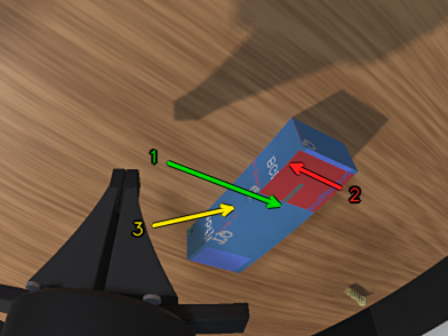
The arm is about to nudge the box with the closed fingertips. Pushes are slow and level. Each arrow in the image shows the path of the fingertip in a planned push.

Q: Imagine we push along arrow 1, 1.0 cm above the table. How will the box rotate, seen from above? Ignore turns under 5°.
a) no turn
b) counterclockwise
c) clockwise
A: c
